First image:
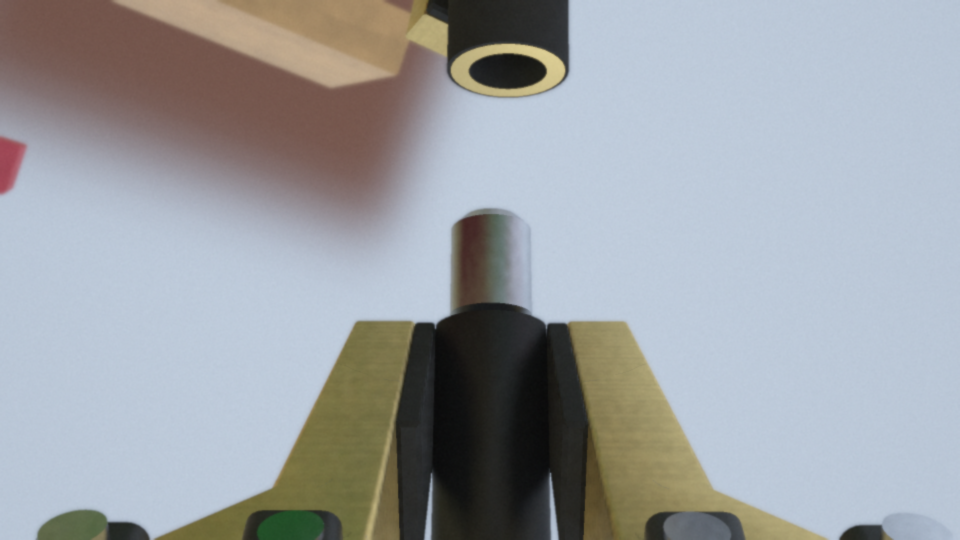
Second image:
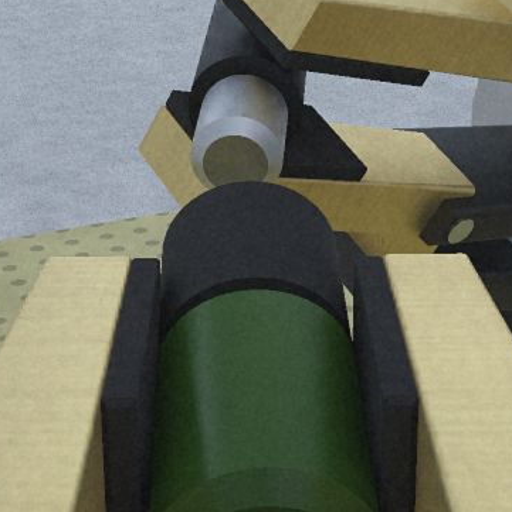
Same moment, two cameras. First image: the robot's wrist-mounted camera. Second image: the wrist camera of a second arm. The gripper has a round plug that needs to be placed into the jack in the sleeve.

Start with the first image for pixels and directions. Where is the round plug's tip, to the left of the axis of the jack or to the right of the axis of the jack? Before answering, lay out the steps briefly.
Tip at (491, 219), jack at (507, 71)
Gap along the axis ≈ 20.1 mm
Pushed straight in, it lands at (493, 71)
Its miss has a component of 14.8 px to the left
Scale that way ≈ 7.75 px/mm
Offset = 14.8 / 7.75 = 1.9 mm
So: Left
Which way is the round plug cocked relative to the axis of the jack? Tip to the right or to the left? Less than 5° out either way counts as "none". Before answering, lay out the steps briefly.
Tip at (491, 219)
30 mm back along its center line: (490, 464)
If it were straight, that would be at (487, 467)
The difference has a component of 3.4 px to the right
At about 8.8 px/mm, that's 3.4 / 8.8 = 0.4 mm
Its rear end leans asin(0.4 / 30) = 1° that way, so its tip points to the left
So: none
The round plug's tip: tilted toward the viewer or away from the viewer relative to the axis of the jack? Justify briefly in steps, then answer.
Tip at (491, 219)
30 mm back along its center line: (490, 464)
If it were straight, that would be at (487, 467)
The difference has a component of 1.5 px toward the viewer
At about 0.46 px/mm, that's 1.5 / 0.46 = 3.3 mm
Its rear end leans asin(3.3 / 30) = 6° that way, so its tip points away from the viewer
So: Away
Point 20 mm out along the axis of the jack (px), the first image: (506, 219)
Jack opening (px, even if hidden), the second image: (249, 256)
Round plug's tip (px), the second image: (235, 164)
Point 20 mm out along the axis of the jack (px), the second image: (243, 150)
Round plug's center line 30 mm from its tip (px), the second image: (254, 55)
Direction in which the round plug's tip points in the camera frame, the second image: [-0.07, 0.45, -0.89]
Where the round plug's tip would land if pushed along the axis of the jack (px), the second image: (240, 271)
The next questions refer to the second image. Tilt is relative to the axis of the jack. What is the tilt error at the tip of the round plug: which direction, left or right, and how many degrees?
Left, 6°
